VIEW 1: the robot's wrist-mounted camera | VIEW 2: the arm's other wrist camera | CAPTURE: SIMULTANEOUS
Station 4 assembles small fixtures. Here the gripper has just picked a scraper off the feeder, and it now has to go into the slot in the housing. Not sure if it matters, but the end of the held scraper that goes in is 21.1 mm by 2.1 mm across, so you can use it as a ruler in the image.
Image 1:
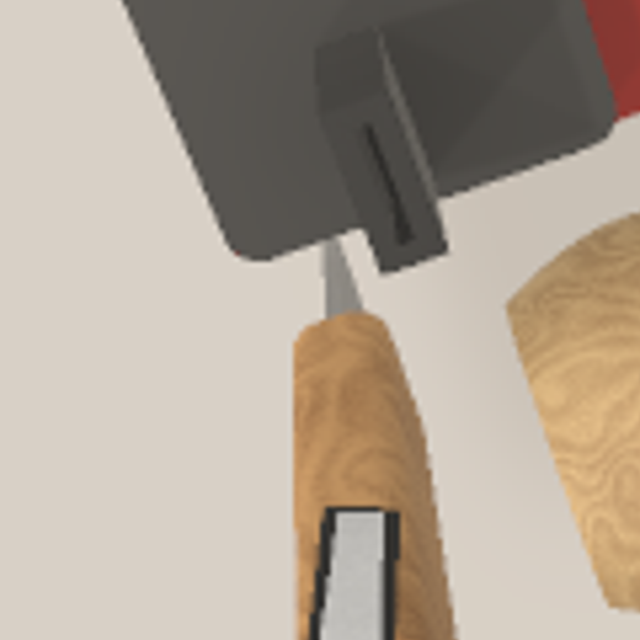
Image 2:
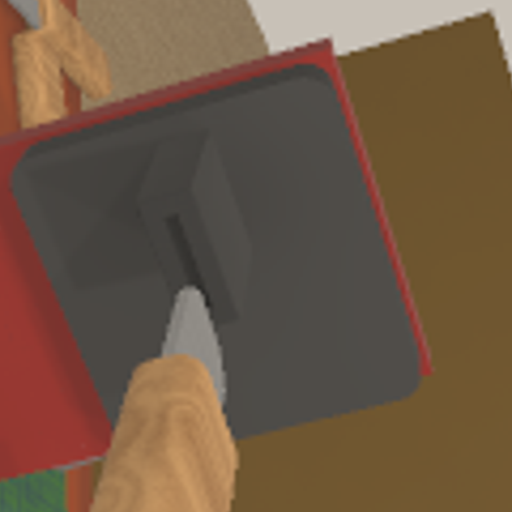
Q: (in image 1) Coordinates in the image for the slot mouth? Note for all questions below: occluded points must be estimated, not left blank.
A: (385, 185)
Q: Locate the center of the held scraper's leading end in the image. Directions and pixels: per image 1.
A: (349, 279)
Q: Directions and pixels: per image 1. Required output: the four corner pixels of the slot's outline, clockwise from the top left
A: (353, 129), (371, 123), (415, 239), (398, 245)
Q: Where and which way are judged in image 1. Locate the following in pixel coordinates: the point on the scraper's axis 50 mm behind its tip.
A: (365, 459)
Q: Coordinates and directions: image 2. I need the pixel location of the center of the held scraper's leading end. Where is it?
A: (207, 319)
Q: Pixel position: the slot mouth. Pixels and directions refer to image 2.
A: (188, 263)
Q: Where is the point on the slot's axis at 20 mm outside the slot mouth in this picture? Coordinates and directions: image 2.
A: (176, 307)
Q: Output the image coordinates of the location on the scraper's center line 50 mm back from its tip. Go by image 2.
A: (172, 475)
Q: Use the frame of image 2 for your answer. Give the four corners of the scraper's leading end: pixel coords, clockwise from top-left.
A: (194, 291), (200, 290), (219, 347), (214, 348)
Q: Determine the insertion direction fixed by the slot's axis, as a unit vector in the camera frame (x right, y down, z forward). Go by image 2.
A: [0.07, -0.39, 0.92]
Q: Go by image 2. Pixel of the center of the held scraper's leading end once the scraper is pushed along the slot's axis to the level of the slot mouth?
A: (222, 252)
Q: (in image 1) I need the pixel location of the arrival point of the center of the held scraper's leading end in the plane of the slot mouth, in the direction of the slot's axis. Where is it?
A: (343, 202)
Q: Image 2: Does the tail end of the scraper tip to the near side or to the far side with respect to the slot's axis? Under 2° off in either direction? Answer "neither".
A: neither
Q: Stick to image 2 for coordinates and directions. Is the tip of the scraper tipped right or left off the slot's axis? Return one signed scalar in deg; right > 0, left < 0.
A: 0
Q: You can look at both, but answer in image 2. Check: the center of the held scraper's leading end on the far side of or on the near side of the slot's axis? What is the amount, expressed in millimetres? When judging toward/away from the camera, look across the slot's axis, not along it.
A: near side, 4.1 mm
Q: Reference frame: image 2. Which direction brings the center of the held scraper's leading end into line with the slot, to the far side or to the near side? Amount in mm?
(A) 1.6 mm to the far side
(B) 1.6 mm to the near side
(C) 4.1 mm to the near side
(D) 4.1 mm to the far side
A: D
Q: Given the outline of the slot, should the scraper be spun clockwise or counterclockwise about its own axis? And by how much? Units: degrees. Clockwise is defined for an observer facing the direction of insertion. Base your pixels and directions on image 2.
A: counterclockwise, 2°
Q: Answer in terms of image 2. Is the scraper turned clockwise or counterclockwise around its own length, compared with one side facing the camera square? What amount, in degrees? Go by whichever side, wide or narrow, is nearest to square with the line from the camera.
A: counterclockwise, 28°
